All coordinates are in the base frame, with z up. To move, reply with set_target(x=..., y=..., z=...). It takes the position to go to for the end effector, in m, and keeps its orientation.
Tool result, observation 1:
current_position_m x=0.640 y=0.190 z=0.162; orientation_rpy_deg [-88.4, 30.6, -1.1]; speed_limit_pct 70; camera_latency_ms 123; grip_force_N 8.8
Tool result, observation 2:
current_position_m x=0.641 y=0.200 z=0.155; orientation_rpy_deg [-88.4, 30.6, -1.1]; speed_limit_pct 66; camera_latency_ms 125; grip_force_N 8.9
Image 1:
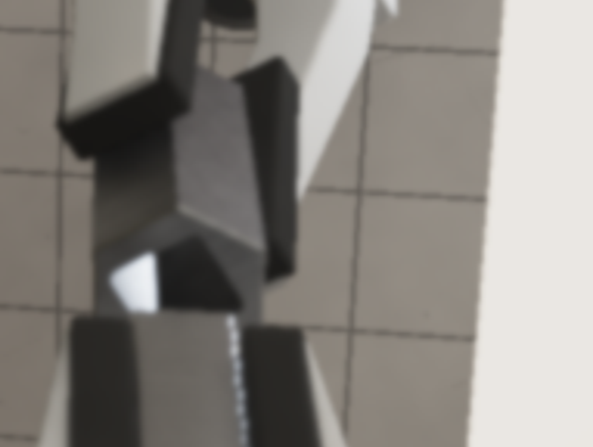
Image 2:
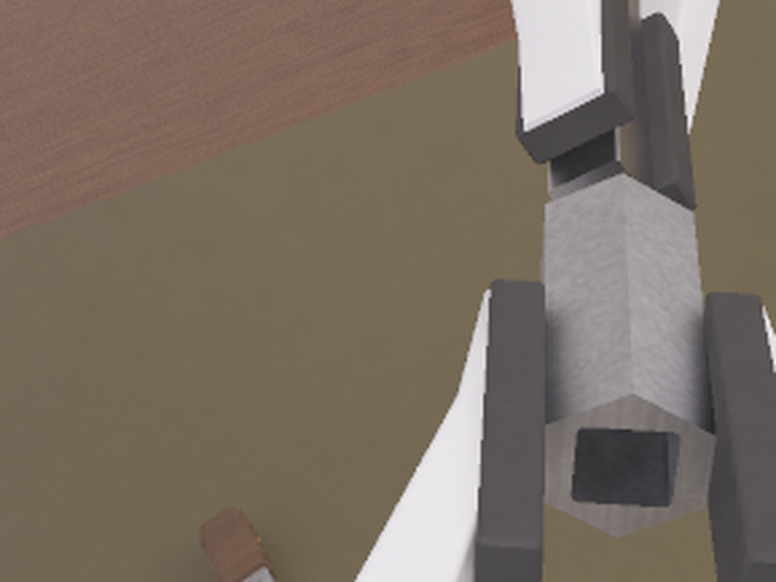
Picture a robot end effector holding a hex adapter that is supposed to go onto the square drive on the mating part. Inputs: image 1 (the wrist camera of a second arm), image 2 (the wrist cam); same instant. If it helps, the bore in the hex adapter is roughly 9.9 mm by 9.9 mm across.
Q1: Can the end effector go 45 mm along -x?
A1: set_target(x=0.596, y=0.200, z=0.155)
